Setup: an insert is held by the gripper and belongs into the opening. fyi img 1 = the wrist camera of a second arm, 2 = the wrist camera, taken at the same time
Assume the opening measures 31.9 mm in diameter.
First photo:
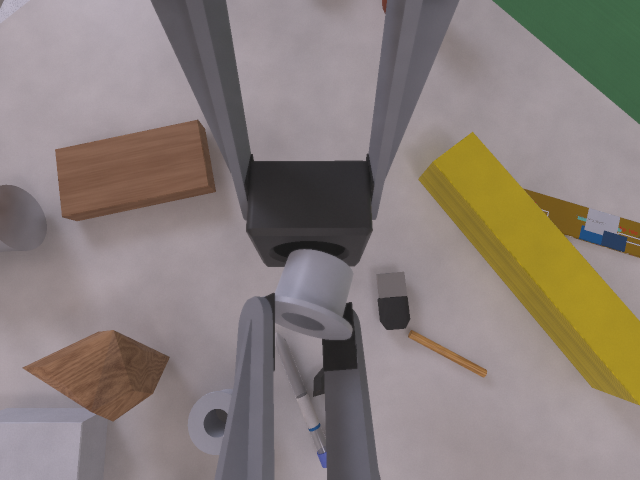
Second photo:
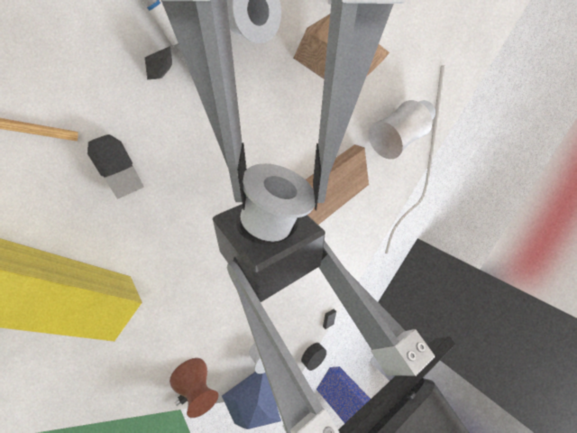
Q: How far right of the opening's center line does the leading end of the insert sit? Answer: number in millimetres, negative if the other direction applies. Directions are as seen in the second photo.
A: -0.8

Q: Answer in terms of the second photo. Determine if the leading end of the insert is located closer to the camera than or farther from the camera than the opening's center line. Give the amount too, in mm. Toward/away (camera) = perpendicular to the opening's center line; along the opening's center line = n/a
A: Closer, 8.2 mm

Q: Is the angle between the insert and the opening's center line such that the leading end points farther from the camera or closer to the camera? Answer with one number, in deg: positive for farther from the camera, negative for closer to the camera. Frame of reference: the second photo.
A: 0

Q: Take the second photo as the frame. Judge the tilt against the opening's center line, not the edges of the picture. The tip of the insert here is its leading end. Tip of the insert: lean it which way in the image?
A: Right

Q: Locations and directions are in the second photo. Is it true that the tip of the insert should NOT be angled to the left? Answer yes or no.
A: yes

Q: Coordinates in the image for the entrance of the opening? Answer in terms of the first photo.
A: x=309, y=254

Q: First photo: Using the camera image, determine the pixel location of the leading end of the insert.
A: x=320, y=267

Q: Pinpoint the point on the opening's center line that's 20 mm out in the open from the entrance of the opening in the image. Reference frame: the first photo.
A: x=309, y=299

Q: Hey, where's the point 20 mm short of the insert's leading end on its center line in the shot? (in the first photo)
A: x=306, y=311

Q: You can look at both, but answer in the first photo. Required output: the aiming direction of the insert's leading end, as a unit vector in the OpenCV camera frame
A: [0.28, -0.83, 0.48]

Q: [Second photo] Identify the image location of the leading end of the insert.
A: x=266, y=221

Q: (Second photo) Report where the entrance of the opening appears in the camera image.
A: x=267, y=220

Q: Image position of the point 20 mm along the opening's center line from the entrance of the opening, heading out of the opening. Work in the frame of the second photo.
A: x=266, y=193

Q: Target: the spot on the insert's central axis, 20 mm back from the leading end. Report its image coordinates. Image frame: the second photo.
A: x=277, y=193

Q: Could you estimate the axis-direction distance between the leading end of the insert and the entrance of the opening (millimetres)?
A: 7.7 mm

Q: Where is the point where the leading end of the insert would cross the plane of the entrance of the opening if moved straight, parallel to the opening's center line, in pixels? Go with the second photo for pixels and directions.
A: x=266, y=231

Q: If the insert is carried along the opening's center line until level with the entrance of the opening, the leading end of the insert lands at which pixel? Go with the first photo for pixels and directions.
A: x=320, y=249

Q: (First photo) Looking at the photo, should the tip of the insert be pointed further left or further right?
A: It should be pointed further left.

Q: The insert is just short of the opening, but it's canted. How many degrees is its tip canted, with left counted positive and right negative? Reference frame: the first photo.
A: -17°
